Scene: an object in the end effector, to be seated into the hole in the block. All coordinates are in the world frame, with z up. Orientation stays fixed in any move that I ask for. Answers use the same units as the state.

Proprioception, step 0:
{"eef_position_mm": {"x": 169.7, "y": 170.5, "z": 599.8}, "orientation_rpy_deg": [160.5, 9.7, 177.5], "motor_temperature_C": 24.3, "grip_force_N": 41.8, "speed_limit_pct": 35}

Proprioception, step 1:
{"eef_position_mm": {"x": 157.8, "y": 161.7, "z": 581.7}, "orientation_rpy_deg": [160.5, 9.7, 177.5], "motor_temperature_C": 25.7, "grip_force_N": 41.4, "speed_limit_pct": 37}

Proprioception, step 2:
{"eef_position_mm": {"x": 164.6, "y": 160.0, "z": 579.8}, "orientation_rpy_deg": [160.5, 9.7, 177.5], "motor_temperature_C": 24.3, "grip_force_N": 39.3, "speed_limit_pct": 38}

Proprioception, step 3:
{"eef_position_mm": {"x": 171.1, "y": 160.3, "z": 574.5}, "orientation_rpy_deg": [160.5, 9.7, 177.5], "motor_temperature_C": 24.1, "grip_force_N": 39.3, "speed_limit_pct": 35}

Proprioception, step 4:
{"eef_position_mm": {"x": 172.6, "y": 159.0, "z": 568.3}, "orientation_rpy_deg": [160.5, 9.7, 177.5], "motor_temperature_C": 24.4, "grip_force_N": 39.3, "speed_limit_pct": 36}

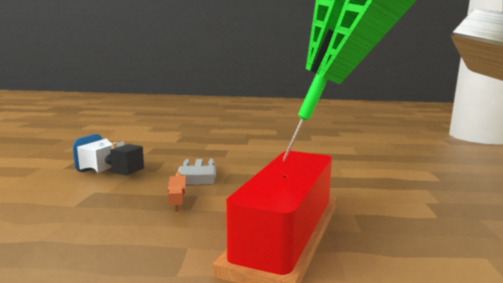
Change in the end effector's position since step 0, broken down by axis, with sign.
{"x": 2.9, "y": -11.5, "z": -31.5}

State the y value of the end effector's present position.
159.0 mm
